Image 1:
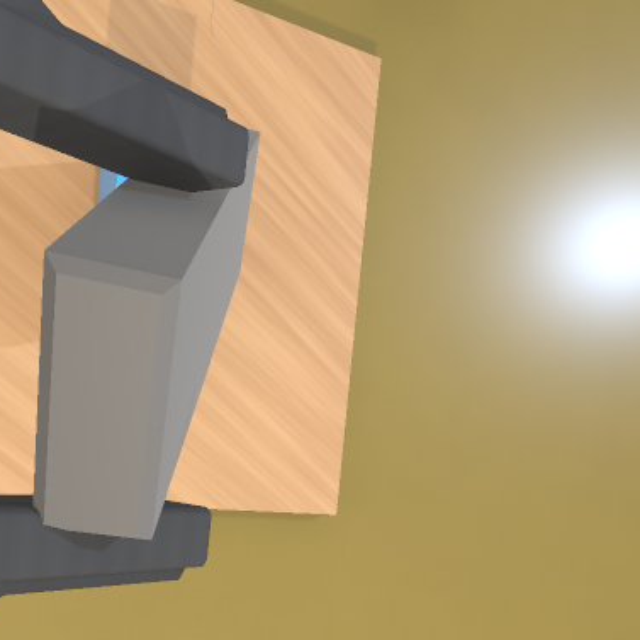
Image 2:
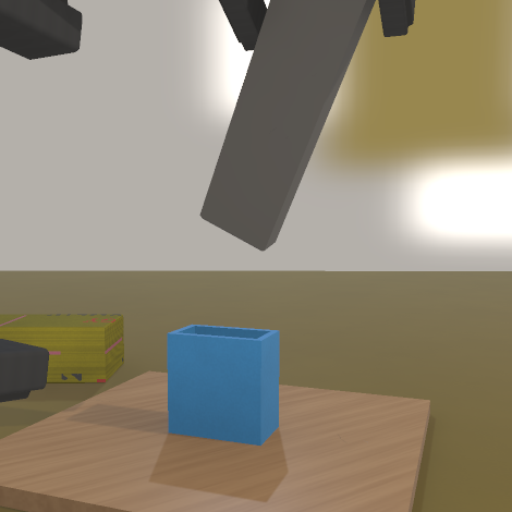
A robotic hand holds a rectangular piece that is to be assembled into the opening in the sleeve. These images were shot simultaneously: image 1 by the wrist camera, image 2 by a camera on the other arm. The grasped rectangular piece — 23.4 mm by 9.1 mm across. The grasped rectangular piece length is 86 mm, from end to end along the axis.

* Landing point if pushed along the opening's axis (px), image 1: [183, 229]
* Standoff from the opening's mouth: 31.4 mm
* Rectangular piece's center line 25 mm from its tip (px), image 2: [263, 159]
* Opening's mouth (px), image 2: [224, 331]
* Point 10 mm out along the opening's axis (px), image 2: [224, 300]
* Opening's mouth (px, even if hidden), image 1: [162, 210]
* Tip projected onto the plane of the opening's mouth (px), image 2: [236, 330]
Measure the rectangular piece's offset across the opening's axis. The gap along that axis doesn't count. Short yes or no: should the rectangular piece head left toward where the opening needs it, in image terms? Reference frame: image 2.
Yes
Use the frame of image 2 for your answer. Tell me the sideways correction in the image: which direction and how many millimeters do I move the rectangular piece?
Left, 4.0 mm
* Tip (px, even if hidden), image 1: [222, 195]
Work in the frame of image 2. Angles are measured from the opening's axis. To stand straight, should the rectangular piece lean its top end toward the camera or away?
away
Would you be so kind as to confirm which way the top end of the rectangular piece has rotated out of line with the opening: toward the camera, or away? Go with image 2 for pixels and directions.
Toward
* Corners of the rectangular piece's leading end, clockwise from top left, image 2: [203, 219], [213, 213], [270, 244], [261, 251]
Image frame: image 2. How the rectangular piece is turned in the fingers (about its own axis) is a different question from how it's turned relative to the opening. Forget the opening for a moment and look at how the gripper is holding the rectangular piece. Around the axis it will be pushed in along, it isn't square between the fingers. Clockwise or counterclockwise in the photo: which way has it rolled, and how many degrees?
clockwise, 4.2 degrees
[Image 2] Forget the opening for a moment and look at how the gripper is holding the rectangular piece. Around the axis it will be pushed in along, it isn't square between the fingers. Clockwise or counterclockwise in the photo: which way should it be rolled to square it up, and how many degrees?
counterclockwise, 4.2 degrees
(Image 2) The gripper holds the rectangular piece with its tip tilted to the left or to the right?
The tip is tilted to the left.
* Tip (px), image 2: [236, 231]
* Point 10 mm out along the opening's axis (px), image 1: [172, 200]
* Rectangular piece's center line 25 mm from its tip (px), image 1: [202, 231]
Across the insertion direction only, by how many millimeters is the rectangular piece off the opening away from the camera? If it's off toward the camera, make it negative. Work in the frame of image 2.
+2.6 mm
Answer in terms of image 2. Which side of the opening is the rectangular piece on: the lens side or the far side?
the far side
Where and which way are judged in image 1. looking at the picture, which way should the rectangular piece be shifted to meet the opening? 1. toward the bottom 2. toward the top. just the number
2
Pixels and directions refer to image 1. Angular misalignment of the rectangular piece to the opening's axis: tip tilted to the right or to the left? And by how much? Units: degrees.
18.5 degrees right
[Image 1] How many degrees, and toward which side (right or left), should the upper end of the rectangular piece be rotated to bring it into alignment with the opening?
18.5° to the right
